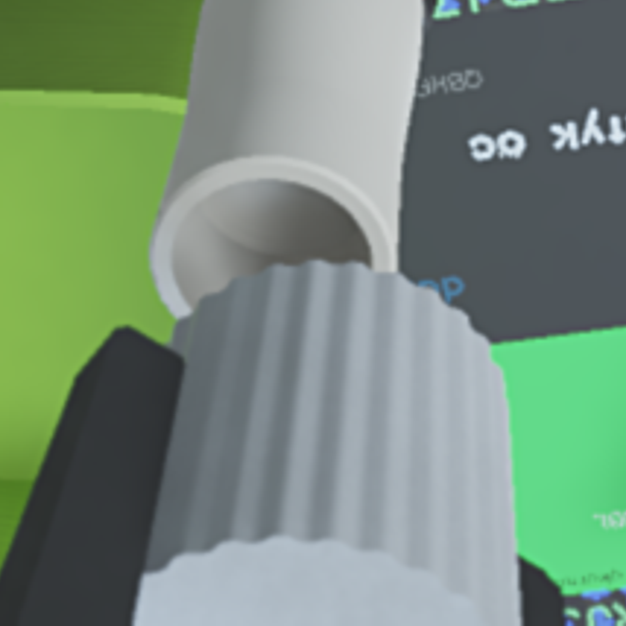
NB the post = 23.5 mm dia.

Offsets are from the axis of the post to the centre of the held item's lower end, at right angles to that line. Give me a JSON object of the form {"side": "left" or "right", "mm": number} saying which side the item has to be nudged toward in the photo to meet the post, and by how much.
{"side": "left", "mm": 6.6}

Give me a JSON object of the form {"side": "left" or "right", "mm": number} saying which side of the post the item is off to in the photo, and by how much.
{"side": "right", "mm": 6.6}

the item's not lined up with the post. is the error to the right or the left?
to the right

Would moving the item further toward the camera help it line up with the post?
Yes
